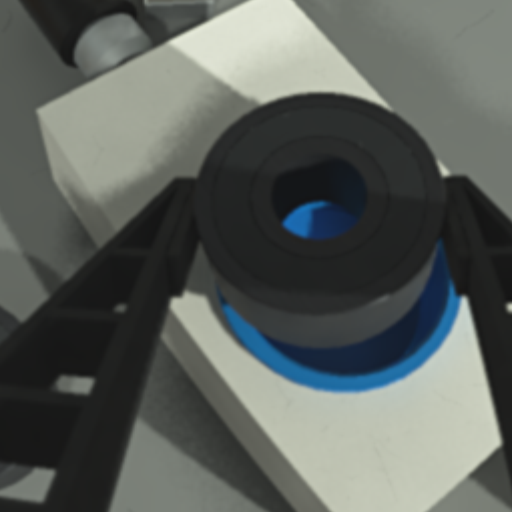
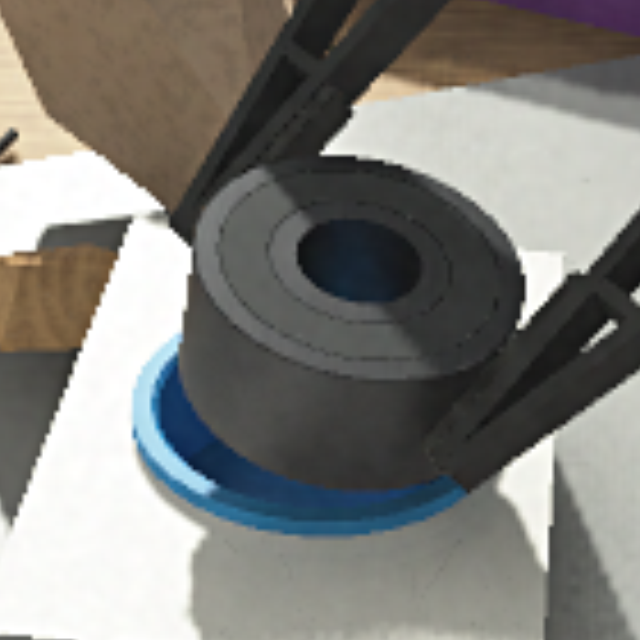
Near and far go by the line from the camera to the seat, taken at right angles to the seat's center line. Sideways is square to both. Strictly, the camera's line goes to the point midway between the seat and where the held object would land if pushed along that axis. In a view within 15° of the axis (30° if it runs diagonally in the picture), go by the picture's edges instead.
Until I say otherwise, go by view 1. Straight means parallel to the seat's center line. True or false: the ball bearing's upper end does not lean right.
true
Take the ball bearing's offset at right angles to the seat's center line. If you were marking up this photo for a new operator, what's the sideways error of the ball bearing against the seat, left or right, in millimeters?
Left, 6.1 mm
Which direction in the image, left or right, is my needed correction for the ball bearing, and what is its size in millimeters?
Right, 6.1 mm
